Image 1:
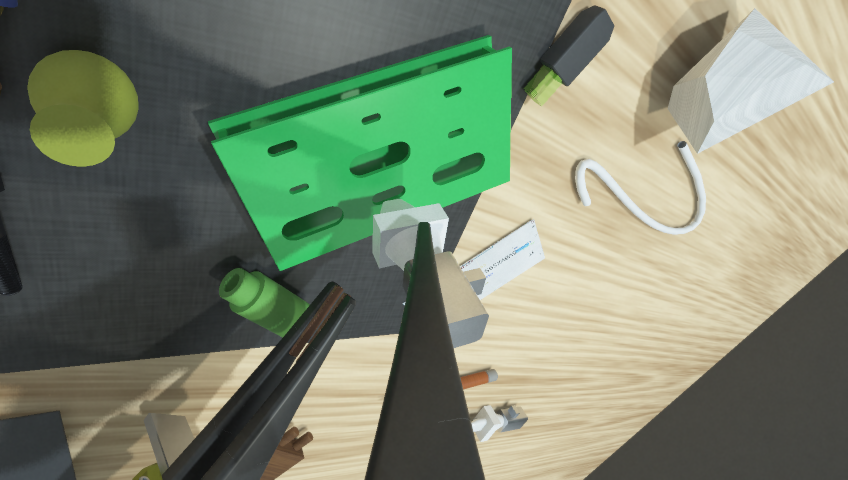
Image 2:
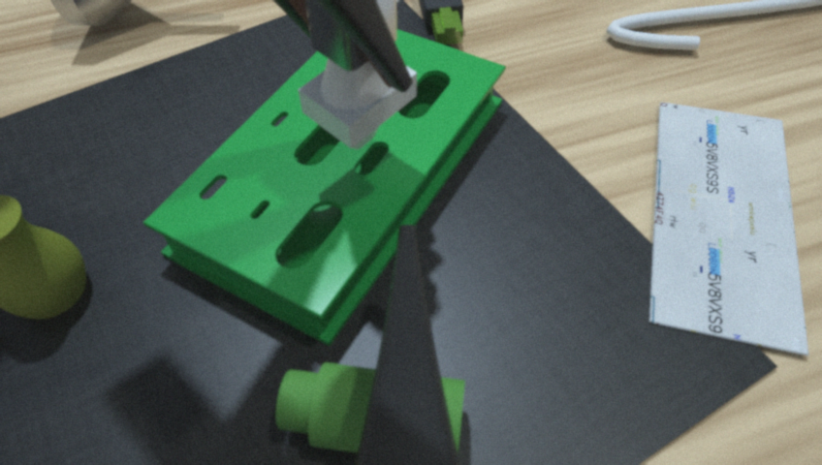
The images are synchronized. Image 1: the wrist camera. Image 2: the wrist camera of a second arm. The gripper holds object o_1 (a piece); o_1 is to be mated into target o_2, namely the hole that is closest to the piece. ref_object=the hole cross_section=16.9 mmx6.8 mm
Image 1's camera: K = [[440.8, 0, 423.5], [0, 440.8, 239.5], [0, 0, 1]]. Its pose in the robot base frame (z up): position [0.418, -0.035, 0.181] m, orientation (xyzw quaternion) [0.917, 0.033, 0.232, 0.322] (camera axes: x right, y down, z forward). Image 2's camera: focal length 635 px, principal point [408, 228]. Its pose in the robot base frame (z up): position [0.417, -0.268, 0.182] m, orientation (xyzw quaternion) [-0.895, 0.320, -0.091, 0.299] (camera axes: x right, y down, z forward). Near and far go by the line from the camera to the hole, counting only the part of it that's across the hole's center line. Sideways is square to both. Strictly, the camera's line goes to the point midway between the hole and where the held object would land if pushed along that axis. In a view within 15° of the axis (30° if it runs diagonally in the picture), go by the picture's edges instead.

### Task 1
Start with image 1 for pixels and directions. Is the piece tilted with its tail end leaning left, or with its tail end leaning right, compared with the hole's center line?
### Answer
Left
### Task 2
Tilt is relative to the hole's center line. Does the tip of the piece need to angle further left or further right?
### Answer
Further left
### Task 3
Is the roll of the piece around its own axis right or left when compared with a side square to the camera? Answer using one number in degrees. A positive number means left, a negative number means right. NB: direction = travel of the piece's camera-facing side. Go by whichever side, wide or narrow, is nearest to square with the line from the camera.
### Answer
-24
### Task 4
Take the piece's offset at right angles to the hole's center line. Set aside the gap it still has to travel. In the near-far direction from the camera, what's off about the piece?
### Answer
It's too near the camera.
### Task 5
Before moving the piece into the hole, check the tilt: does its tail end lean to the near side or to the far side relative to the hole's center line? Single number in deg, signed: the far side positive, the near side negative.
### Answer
3
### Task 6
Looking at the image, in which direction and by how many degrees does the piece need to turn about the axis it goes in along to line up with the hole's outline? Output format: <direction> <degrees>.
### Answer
counterclockwise 12
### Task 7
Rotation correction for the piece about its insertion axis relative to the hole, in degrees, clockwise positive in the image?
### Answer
-12
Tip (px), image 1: [392, 203]
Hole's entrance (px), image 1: [388, 195]
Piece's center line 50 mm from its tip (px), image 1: [434, 284]
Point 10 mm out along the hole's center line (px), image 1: [396, 207]
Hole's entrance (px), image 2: [371, 157]
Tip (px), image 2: [362, 140]
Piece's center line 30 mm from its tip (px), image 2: [357, 74]
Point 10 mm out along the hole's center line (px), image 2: [369, 137]
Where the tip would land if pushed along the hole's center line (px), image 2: [365, 157]
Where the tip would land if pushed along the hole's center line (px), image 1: [385, 192]
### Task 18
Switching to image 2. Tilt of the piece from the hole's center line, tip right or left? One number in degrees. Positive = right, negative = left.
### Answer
-1
